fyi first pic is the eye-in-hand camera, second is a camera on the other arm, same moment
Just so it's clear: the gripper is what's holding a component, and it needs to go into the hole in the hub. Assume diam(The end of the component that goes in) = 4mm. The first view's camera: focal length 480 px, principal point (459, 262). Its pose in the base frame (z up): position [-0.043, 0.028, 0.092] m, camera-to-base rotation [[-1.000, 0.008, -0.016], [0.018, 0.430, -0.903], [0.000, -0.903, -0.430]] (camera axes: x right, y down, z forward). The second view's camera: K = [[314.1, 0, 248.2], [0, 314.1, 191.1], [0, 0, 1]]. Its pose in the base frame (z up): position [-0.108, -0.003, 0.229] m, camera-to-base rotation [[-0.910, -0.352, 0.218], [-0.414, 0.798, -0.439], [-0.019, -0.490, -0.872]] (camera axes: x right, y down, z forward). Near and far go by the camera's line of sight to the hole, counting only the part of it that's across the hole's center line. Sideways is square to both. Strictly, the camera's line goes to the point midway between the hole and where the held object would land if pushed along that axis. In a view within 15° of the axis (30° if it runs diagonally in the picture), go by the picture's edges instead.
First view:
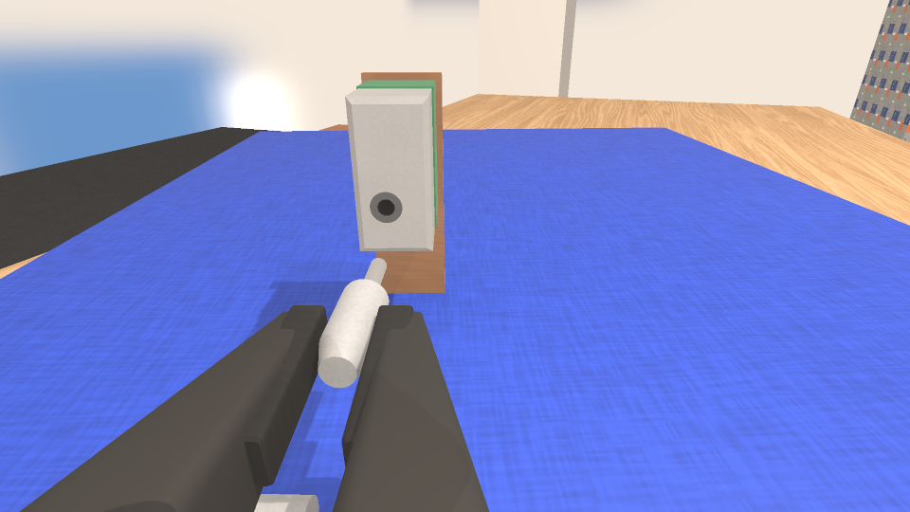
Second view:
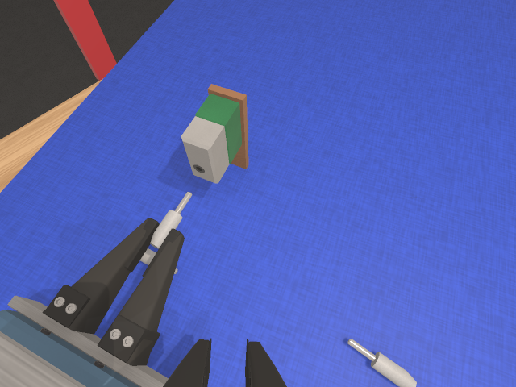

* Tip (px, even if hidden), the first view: (379, 264)
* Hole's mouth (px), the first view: (386, 207)
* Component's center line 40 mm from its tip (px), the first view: (341, 362)
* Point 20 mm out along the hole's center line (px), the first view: (375, 235)
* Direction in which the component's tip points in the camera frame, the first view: [0.02, -0.43, 0.90]
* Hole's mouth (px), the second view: (199, 168)
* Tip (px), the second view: (190, 192)
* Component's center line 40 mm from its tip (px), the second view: (157, 242)
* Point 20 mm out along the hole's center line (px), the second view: (184, 192)
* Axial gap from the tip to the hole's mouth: 15 mm
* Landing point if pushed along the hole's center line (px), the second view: (200, 176)
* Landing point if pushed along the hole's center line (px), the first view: (386, 240)
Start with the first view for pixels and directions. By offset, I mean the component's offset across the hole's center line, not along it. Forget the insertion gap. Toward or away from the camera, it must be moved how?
Toward the camera
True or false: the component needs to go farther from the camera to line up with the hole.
False
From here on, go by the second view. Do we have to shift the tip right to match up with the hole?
No
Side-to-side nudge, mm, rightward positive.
-3 mm
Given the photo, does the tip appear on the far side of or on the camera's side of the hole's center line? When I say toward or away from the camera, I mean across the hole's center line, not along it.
Far side
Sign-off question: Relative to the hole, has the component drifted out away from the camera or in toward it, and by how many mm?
Out away from the camera, 9 mm
